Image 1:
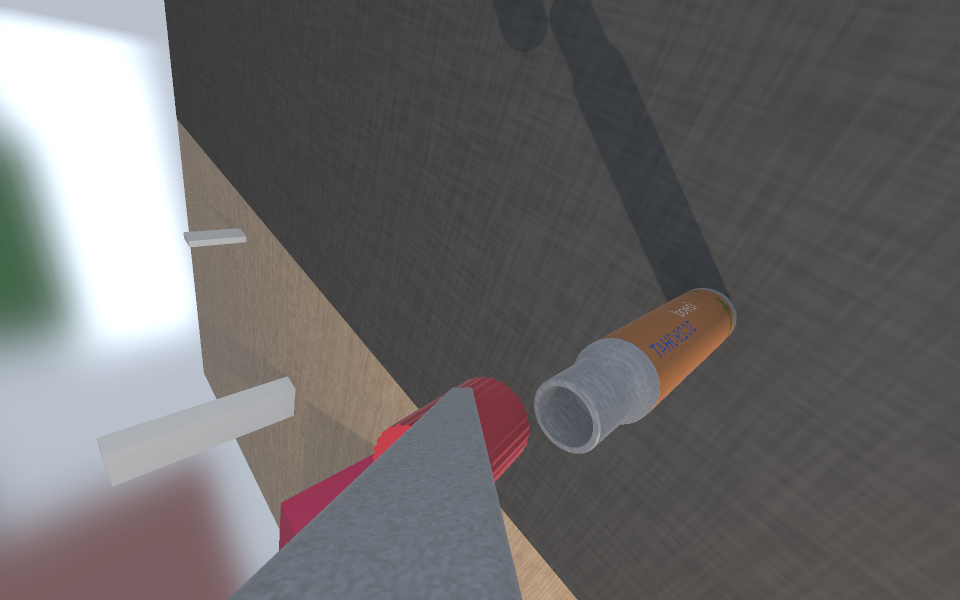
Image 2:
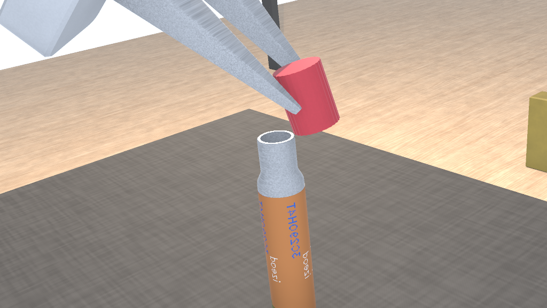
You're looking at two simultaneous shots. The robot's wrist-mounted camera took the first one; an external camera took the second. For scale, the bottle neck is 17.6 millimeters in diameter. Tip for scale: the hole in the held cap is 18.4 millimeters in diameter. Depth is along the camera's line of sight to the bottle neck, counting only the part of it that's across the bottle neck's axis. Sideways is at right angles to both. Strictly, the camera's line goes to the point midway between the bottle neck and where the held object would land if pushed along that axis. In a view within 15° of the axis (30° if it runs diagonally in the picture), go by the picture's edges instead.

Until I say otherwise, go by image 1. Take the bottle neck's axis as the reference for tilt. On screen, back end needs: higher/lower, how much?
Higher, 6°
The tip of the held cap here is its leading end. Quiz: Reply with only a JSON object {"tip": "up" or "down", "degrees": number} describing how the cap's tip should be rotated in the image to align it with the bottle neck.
{"tip": "down", "degrees": 6}
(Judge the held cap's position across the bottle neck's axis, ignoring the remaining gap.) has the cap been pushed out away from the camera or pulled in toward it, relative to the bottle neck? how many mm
pushed out away from the camera, 17 mm
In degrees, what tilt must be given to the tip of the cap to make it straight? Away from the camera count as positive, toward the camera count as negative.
-13°
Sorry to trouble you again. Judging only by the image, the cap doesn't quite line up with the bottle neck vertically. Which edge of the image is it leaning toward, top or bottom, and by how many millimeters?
Top, 9 mm
